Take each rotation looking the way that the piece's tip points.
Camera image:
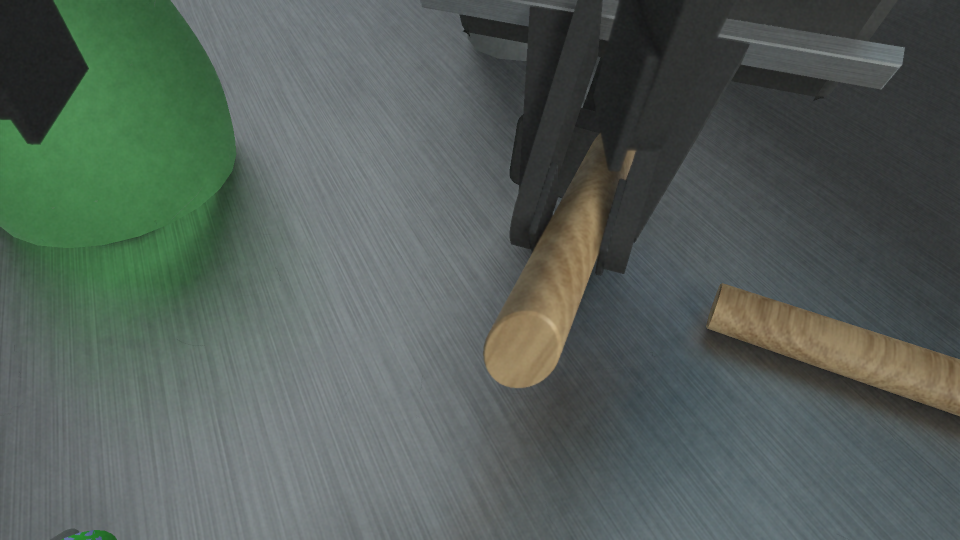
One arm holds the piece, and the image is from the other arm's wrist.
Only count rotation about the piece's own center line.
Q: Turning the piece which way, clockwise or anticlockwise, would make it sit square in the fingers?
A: Clockwise
